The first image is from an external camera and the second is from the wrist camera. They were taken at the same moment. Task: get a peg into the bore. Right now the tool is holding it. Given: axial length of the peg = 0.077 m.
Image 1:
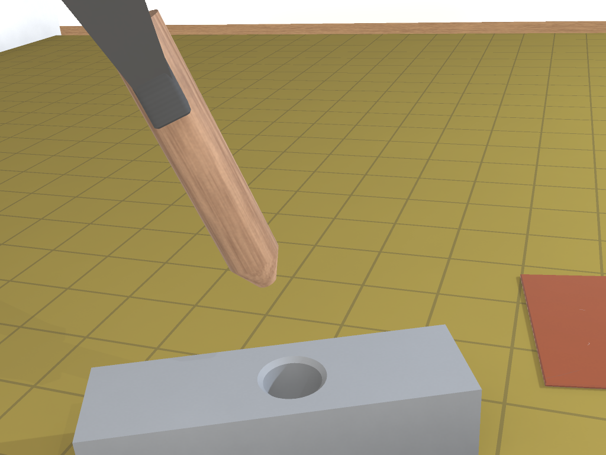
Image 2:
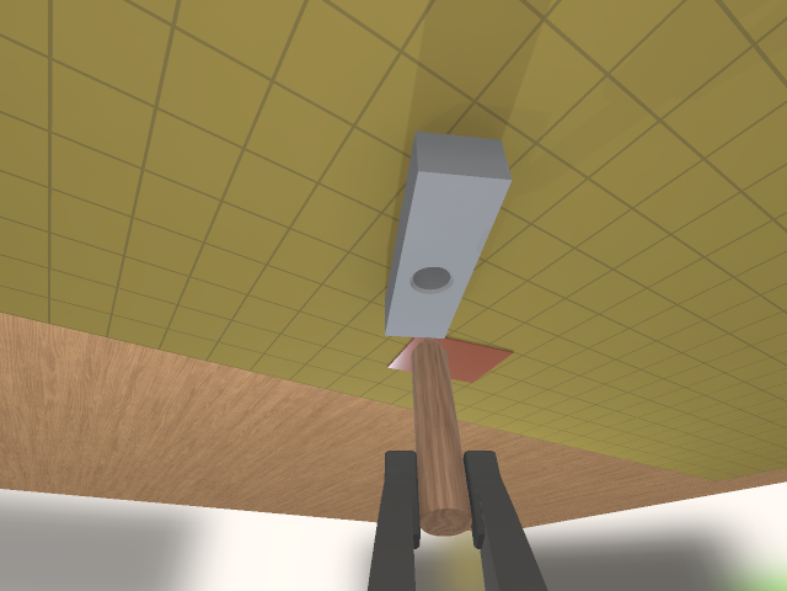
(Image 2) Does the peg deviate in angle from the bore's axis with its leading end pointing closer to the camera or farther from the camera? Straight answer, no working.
Farther
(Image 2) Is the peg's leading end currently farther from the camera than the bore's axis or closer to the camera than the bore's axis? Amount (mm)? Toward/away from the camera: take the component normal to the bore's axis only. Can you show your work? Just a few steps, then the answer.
Image 2: leading end at [427, 342], bore at [431, 281]
Image 1: leading end at [266, 280], bore at [292, 376]
Let g be the gap along the axis, d the offset away from image 2's camera, and s the offset to the right in image 2
s ≈ -3.9 mm
In image 2 it looks 25.7 mm out along the axis: 0.79 g + 0.61 d + 0.01 s = 25.7
In image 1 it looks -4.7 mm across the axis (right is positive): 0.96 d - 0.28 s = -4.7
Solving: g = 37.2 mm, d = -6.0 mm
=> 6.0 mm closer
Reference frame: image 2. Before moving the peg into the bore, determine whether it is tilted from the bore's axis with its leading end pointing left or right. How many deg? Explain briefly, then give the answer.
Leading end at [427, 342]
50 mm back along its center line: [437, 441]
If it were straight, that would be at [435, 464]
The difference has a component of 3.9 px right
At about 2.92 px/mm, that's 3.9 / 2.92 = 1.3 mm
Its rear end leans asin(1.3 / 50) = 1° that way, so its leading end points left
=> 1° left
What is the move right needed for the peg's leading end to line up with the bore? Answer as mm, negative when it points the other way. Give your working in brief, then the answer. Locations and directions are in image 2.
Leading end at [427, 342], bore at [431, 281]
Gap along the axis ≈ 37.2 mm
Pushed straight in, it lands at [423, 273]
Its miss has a component of 8.2 px left
Scale that way ≈ 2.08 px/mm
Offset = 8.2 / 2.08 = 3.9 mm
=> 3.9
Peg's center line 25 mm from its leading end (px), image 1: [227, 208]
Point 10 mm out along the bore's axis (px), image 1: [289, 349]
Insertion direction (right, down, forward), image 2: [-0.01, -0.81, 0.59]
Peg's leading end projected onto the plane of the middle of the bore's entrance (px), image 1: [277, 389]
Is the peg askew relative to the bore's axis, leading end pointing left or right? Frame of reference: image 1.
Right
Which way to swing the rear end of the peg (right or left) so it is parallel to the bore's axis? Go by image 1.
Right
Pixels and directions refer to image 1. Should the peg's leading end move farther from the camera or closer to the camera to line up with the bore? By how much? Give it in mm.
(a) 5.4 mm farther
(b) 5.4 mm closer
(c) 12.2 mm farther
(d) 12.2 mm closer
a
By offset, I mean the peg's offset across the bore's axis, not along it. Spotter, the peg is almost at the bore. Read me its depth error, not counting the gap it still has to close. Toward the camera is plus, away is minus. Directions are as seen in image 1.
+5.4 mm
